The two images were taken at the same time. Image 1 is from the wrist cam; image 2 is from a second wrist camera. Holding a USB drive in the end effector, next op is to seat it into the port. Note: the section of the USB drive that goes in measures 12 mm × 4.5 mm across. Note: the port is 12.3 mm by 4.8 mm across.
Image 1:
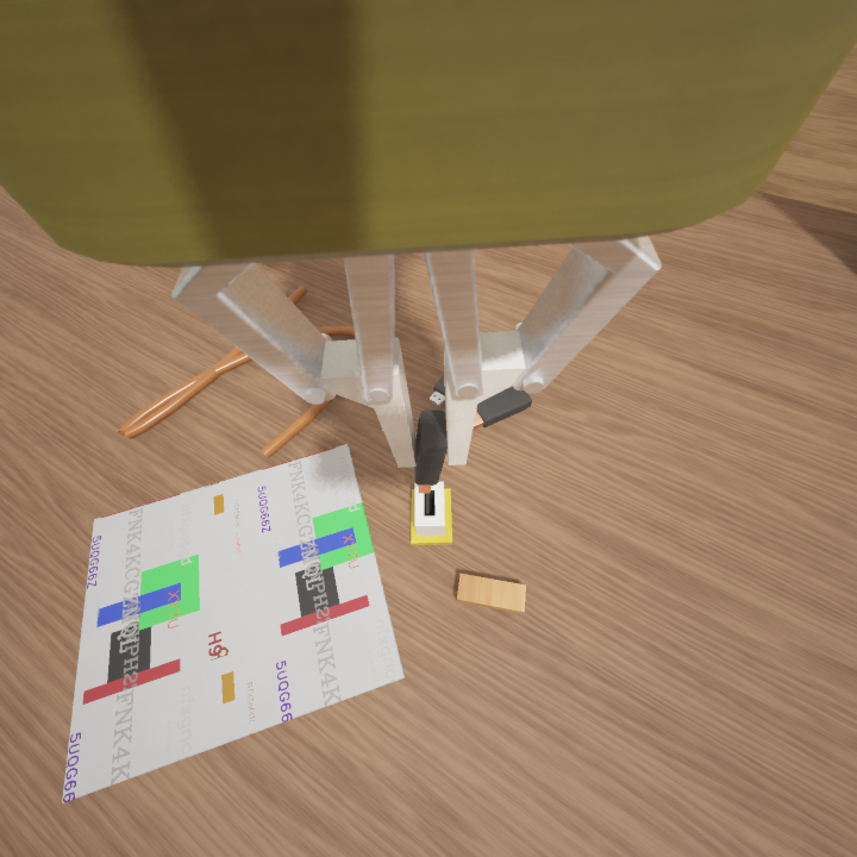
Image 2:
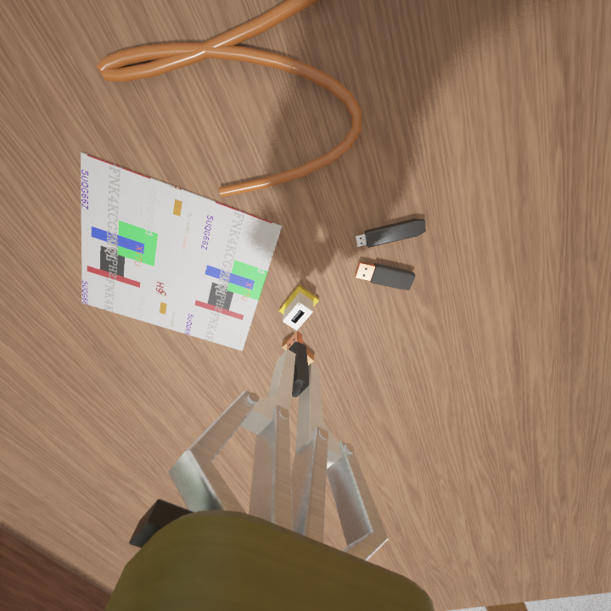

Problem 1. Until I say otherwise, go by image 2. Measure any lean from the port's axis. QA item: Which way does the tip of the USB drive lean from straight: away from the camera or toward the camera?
The tip leans 5° toward the camera.

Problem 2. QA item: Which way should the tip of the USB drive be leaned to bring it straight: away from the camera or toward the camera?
The tip should be leaned 5° away from the camera.

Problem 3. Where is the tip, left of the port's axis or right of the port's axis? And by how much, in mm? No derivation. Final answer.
Left, 1 mm
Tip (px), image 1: (424, 479)
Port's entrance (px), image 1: (429, 503)
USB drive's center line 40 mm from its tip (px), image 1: (432, 432)
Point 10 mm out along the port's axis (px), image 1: (428, 495)
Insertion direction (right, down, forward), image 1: [0.05, 0.49, 0.87]
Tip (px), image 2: (294, 338)
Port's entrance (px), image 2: (297, 316)
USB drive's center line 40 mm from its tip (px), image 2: (296, 384)
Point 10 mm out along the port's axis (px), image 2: (296, 323)
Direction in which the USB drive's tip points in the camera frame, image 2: [-0.07, -0.54, 0.84]
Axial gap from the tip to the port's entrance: 29 mm
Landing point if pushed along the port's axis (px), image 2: (296, 316)
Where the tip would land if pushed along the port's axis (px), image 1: (427, 503)
